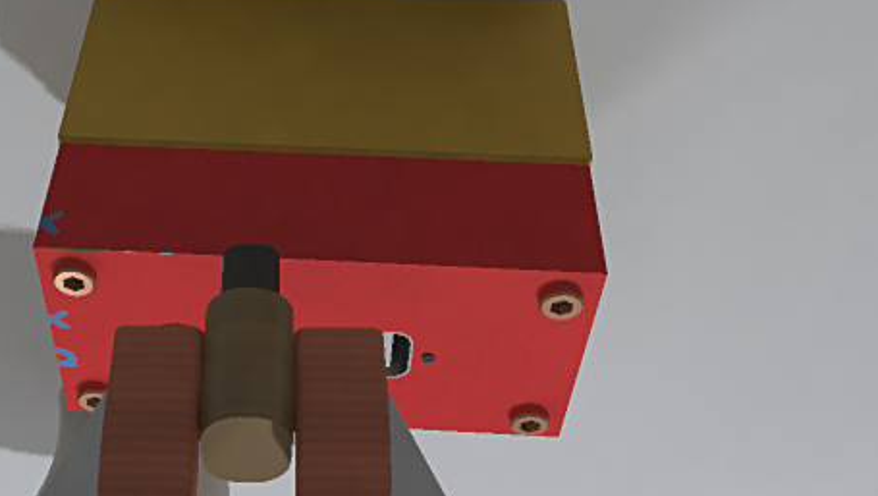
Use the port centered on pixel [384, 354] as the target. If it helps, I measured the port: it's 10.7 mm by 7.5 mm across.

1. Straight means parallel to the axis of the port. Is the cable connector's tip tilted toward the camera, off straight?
No.
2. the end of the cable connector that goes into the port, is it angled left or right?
left
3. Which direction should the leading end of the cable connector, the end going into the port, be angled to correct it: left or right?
right
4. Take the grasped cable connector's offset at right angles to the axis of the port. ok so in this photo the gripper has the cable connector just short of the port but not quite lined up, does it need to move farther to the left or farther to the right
farther to the right
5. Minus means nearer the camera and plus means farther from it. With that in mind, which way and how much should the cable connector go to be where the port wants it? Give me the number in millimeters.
+27.5 mm
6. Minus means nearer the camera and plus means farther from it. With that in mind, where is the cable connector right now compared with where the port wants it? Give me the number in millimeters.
-27.5 mm
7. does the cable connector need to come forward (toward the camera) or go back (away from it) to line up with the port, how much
back, 27.5 mm
